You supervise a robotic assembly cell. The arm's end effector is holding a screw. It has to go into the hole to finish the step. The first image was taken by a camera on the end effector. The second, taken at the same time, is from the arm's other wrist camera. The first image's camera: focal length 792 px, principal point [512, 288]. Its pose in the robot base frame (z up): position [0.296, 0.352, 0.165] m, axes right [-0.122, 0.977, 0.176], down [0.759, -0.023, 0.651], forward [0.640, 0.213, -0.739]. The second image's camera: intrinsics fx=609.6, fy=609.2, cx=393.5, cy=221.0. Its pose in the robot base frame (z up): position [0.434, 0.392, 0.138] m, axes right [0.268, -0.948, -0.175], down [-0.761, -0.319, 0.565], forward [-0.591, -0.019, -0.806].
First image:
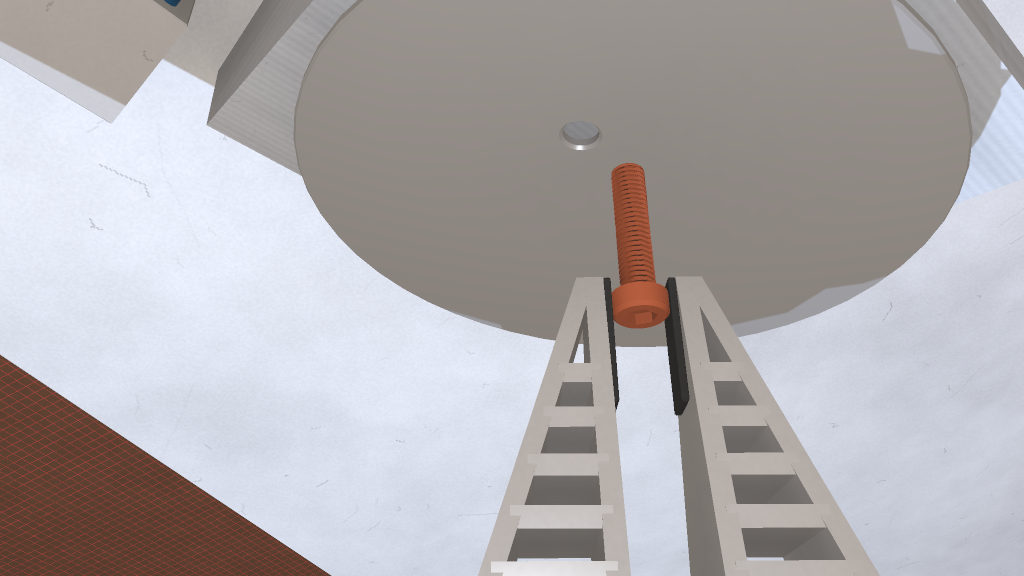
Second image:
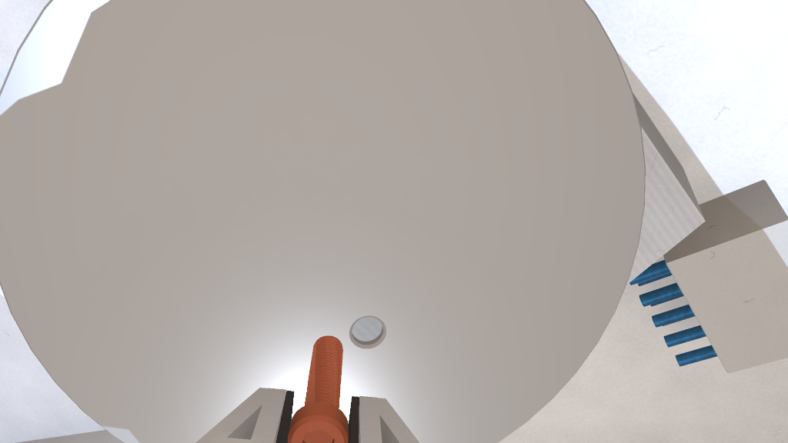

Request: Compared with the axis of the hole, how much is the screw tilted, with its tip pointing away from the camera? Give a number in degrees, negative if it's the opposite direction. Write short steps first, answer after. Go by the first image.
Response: If it were straight, the screw would be seen about 51° from end-on
It's seen about 52° from end-on
Its rear end leans 52 - 51 = 1° farther from the camera, so its tip points closer to the camera
=> -1

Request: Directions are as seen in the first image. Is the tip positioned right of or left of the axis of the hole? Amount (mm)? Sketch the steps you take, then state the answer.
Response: Tip at [627, 172], hole at [580, 136]
Gap along the axis ≈ 6.2 mm
Pushed straight in, it lands at [628, 140]
Its miss has a component of 48.5 px right
Scale that way ≈ 6.62 px/mm
Offset = 48.5 / 6.62 = 7.3 mm
=> Right, 7.3 mm

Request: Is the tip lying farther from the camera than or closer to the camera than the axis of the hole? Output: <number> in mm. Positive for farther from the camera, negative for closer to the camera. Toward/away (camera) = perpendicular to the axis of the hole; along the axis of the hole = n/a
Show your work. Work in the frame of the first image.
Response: The first image: tip at [627, 172], hole at [580, 136]
The second image: tip at [328, 348], hole at [367, 332]
Let g be the gap along the axis, d the offset away from the first image's camera, and s the offset to the right in the first image
s ≈ 7.3 mm
In the first image it looks 4.8 mm out along the axis: 0.75 g + 0.66 d - 0.03 s = 4.8
In the second image it looks 1.0 mm out along the axis: 0.5 g - 0.84 d - 0.23 s = 1.0
Solving: g = 6.2 mm, d = 0.5 mm
=> 0.5

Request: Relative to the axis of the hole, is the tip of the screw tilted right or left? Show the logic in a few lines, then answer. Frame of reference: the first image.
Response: Tip at [627, 172]
20 mm back along its center line: [638, 290]
If it were straight, that would be at [622, 289]
The difference has a component of 16.1 px right
At about 7.47 px/mm, that's 16.1 / 7.47 = 2.2 mm
Its rear end leans asin(2.2 / 20) = 6° that way, so its tip points left
=> Left
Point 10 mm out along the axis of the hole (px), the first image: [576, 188]
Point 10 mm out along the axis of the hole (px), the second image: [374, 363]
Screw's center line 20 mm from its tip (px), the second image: [319, 423]
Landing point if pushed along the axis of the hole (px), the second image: [326, 329]

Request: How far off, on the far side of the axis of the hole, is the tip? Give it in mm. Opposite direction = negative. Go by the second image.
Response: -2.0

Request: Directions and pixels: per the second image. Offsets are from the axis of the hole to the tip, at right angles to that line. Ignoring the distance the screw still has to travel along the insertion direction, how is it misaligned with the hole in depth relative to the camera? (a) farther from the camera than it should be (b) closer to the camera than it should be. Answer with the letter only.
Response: b
